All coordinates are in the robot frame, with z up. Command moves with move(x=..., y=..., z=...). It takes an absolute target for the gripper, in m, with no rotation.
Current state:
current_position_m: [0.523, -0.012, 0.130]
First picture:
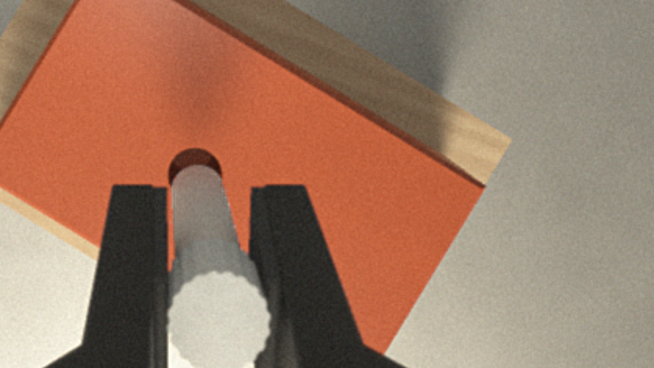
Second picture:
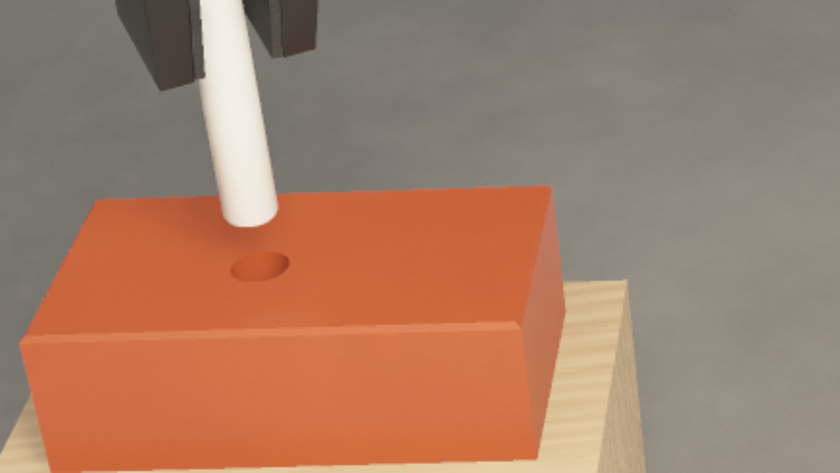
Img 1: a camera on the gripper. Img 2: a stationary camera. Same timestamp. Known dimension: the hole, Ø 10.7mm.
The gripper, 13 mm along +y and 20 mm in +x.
move(x=0.543, y=0.001, z=0.130)
